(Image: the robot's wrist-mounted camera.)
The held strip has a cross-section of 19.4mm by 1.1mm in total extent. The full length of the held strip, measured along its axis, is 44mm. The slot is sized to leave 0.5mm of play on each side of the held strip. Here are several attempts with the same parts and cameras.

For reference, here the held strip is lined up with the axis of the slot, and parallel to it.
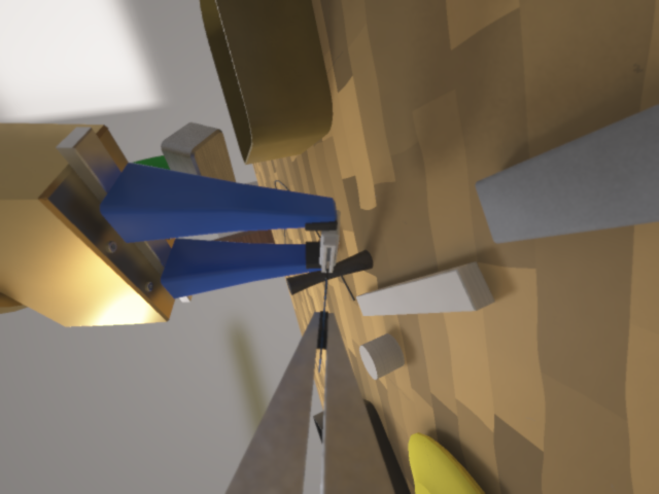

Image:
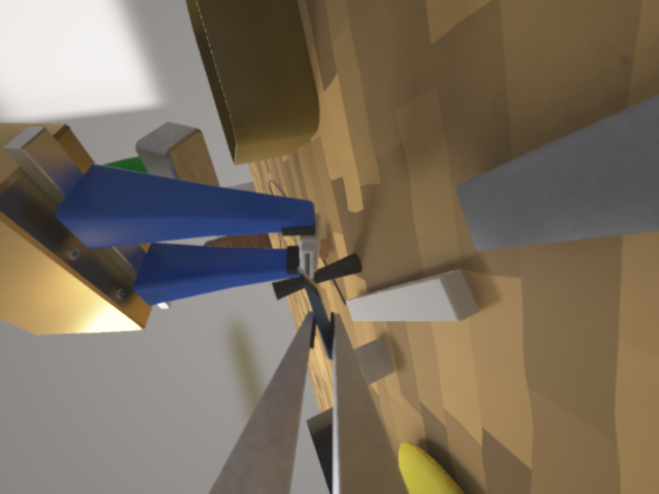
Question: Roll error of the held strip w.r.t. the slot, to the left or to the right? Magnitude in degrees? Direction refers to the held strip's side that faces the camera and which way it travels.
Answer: Left, 25 deg

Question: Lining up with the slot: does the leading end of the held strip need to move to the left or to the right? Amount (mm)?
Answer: Left, 0.3 mm

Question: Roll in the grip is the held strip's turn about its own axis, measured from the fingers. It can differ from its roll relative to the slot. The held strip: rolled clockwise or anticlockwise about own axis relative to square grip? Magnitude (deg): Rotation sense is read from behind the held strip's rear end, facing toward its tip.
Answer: Anticlockwise, 25 deg

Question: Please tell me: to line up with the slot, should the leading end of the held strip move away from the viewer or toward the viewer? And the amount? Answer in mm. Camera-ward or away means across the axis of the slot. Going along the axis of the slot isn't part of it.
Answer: Toward, 3.9 mm

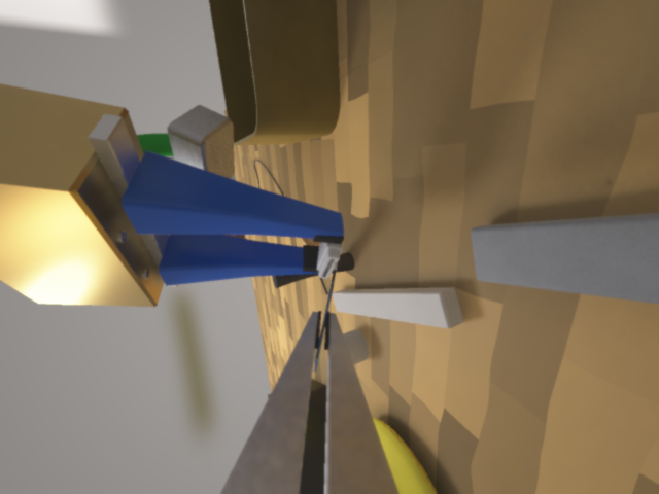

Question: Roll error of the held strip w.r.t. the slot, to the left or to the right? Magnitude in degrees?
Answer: Left, 12 deg

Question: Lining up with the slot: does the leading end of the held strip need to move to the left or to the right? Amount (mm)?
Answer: Left, 3.5 mm

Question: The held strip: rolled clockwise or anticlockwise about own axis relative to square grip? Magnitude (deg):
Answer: 0 deg

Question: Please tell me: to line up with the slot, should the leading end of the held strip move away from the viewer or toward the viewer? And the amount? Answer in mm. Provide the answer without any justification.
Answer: Away, 13.4 mm

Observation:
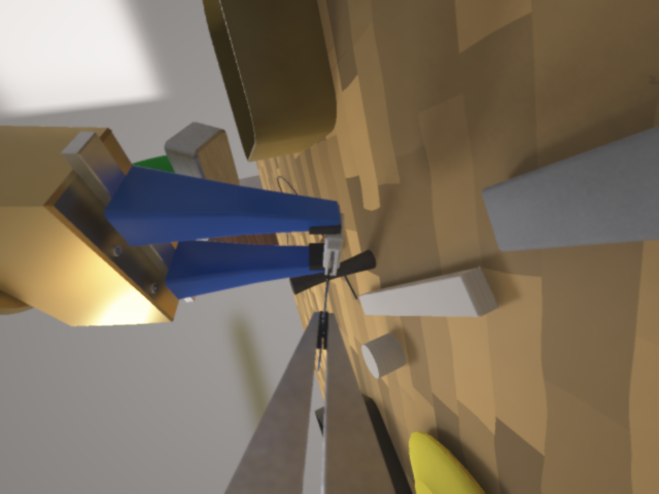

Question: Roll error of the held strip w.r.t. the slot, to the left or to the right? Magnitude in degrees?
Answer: Right, 1 deg

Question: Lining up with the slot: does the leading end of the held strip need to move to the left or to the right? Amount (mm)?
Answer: Right, 1.3 mm

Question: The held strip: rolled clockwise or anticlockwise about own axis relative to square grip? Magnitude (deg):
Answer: Clockwise, 1 deg

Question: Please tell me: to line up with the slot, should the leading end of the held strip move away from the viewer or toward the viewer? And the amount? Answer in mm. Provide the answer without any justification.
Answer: Away, 2.6 mm

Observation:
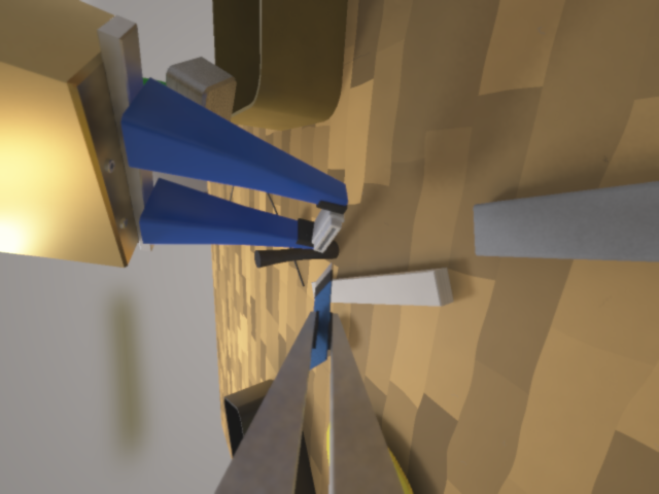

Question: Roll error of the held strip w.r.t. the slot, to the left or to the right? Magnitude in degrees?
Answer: 0 deg

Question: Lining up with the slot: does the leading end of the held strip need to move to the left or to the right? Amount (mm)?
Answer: Left, 0.3 mm

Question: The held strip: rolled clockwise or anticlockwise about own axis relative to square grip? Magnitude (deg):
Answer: Clockwise, 21 deg

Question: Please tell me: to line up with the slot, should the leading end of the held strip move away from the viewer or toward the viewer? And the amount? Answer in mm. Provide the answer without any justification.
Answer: Toward, 0.2 mm

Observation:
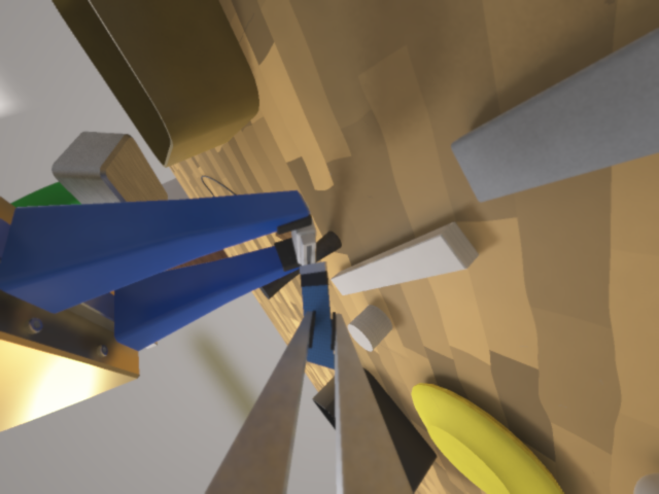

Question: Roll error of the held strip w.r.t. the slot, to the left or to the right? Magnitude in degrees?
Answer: Right, 31 deg

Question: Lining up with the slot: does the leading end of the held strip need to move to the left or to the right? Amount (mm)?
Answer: Left, 0.6 mm

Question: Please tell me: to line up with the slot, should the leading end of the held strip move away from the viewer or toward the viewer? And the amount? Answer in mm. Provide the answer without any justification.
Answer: Away, 3.1 mm

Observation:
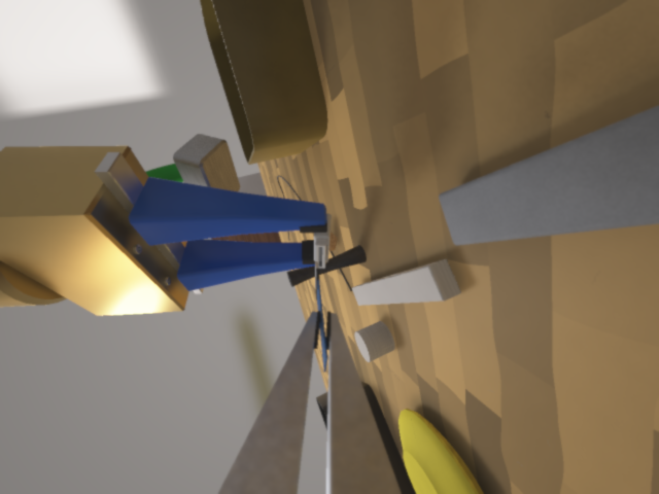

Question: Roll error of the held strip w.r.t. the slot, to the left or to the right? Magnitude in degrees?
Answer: Right, 1 deg

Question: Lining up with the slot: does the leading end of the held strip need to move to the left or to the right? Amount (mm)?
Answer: Right, 1.5 mm

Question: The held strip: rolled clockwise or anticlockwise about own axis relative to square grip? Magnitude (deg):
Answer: 0 deg

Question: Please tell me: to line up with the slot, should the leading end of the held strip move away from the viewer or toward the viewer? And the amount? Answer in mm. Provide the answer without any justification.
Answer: Away, 16.8 mm

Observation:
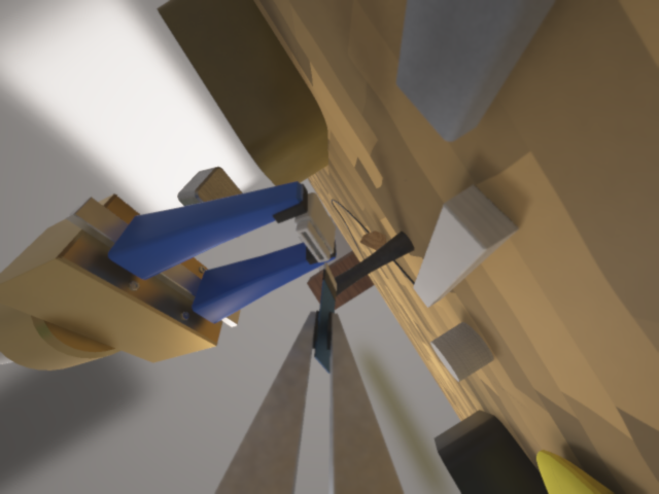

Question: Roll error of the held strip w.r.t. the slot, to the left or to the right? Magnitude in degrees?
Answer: Right, 8 deg

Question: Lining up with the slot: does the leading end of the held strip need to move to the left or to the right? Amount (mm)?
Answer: Left, 10.0 mm

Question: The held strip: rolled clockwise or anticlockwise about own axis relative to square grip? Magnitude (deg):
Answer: Anticlockwise, 19 deg

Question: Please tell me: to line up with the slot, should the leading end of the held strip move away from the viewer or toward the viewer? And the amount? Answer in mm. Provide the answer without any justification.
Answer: Toward, 14.2 mm
